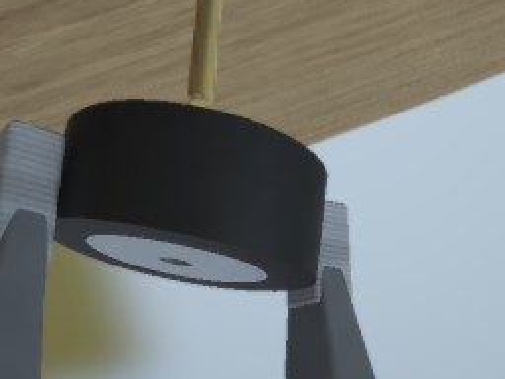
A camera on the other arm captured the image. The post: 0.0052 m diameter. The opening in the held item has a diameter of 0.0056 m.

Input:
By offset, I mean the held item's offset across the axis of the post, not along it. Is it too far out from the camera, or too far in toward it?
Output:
Too far in toward the camera, 11 mm.

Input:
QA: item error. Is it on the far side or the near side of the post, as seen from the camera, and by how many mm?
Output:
Near side, 11 mm

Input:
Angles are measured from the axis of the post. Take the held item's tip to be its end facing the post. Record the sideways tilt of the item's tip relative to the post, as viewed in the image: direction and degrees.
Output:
Right, 7°

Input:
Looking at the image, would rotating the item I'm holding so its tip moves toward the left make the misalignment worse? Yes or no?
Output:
No

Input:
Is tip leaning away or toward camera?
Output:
away

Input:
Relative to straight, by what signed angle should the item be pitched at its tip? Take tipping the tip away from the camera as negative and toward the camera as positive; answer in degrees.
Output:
+2°

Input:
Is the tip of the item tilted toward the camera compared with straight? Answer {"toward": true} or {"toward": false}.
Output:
{"toward": false}
